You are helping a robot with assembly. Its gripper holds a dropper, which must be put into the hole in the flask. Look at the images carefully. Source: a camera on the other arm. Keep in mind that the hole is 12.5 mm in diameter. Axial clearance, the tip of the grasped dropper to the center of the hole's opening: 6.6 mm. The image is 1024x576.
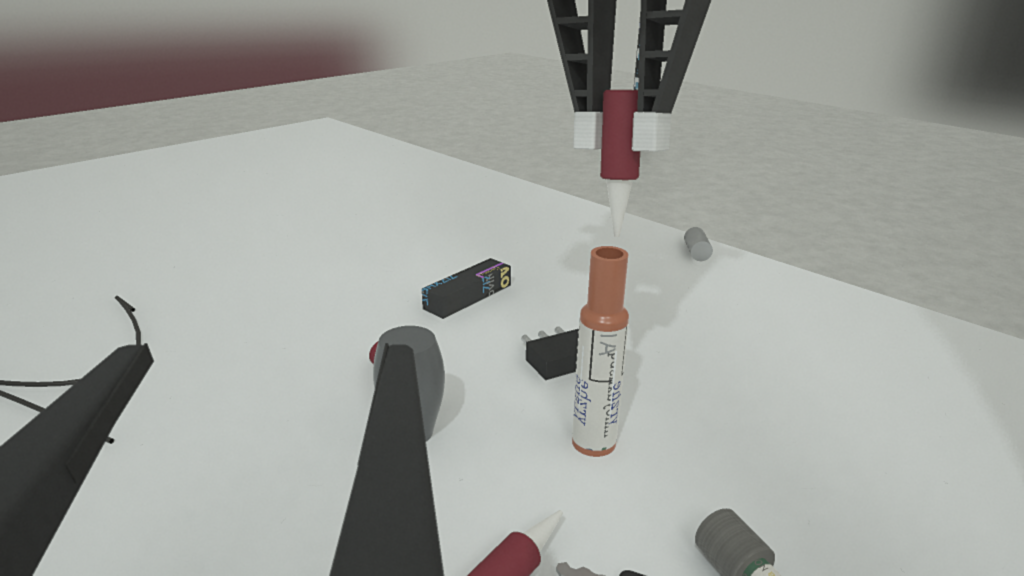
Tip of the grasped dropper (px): (616, 236)
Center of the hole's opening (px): (609, 253)
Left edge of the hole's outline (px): (595, 252)
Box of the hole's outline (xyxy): [595, 247, 623, 259]
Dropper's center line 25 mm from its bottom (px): (619, 180)
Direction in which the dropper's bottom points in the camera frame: [-0.02, 0.98, 0.22]
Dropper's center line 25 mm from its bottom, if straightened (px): (621, 183)
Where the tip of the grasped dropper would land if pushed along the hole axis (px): (615, 249)
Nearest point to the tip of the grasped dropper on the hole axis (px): (610, 239)

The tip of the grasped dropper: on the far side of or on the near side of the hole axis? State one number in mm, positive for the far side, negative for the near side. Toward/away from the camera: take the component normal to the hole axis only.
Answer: 4.3

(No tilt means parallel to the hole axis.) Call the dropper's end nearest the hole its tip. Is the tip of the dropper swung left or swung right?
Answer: It's swung right.

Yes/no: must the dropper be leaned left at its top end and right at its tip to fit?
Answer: no

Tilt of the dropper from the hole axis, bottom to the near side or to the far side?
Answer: Near side

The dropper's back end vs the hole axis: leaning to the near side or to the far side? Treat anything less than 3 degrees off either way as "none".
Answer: Far side
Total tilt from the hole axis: 14 degrees
